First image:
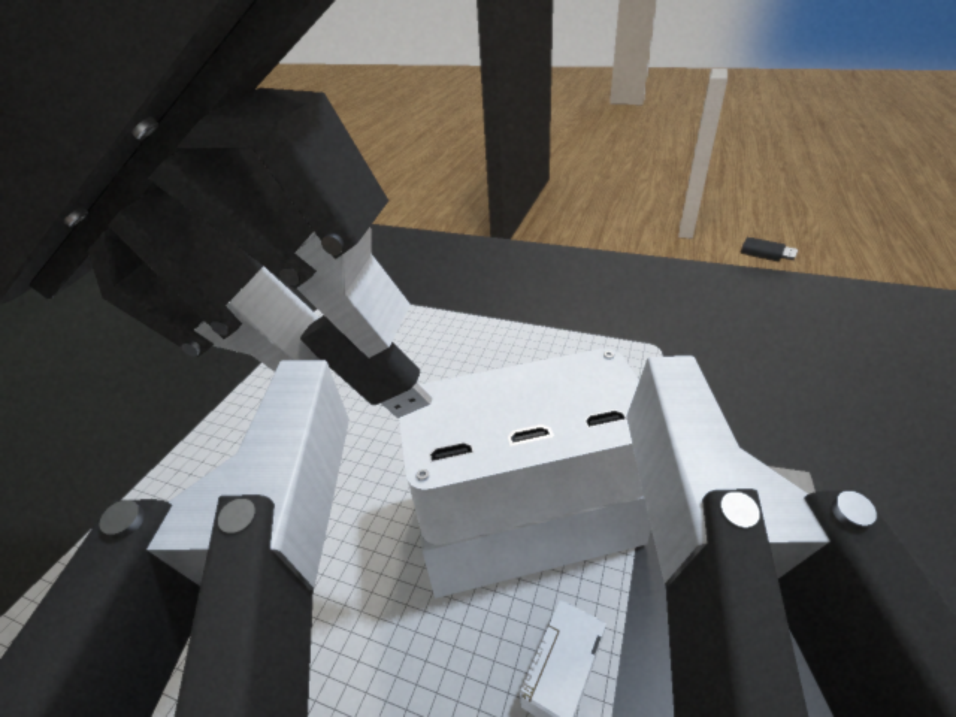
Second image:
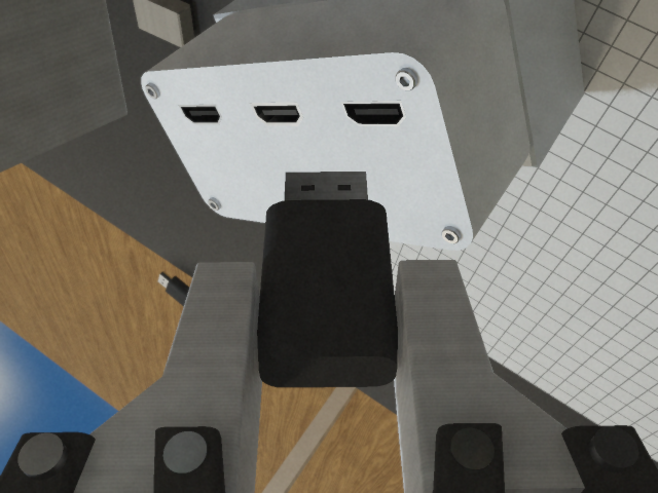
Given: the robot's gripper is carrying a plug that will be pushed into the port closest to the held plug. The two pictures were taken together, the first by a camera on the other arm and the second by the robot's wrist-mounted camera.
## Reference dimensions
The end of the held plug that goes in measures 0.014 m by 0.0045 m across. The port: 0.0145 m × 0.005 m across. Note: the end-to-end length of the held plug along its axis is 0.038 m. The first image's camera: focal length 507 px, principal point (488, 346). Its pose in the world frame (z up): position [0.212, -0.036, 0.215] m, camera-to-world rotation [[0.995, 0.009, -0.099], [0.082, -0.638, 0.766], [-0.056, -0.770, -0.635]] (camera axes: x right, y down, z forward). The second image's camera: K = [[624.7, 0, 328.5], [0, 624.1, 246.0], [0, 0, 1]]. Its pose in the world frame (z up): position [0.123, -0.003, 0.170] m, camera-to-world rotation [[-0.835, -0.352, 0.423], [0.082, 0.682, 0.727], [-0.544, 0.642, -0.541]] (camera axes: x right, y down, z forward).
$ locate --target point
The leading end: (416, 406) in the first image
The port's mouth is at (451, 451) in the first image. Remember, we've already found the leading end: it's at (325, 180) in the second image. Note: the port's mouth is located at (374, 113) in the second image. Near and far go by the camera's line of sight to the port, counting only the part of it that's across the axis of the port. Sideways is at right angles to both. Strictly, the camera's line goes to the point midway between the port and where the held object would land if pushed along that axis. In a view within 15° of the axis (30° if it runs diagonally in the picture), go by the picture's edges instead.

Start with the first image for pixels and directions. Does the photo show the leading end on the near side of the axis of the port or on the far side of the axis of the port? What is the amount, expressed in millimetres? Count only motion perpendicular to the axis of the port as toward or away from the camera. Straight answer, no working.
Near side, 3.7 mm

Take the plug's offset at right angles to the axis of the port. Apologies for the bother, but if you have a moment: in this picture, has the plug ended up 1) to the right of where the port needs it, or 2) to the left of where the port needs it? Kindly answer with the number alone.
2

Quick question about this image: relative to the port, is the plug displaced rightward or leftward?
It's displaced leftward.

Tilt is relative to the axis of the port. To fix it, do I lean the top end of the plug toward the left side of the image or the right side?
Right side

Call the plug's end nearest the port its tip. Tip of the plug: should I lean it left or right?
Left.

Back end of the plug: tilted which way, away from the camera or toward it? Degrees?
Away from the camera, 14°

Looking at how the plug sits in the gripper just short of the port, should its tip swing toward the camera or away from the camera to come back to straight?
Its tip should swing 14° away from the camera.

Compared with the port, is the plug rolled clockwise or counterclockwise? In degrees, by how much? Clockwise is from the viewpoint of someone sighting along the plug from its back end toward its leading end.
Clockwise, 23°

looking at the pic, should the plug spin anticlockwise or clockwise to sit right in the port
anticlockwise
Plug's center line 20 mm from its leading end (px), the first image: (370, 363)
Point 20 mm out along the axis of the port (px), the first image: (444, 411)
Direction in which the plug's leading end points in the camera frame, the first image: [0.59, 0.67, 0.44]
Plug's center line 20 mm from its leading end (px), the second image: (326, 268)
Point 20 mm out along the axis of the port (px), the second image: (322, 167)
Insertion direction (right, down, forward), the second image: [0.54, -0.64, 0.54]
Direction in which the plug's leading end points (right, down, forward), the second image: [-0.01, -0.76, 0.65]
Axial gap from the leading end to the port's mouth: 28.5 mm
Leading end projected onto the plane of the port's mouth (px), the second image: (403, 97)
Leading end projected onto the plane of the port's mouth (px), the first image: (428, 464)
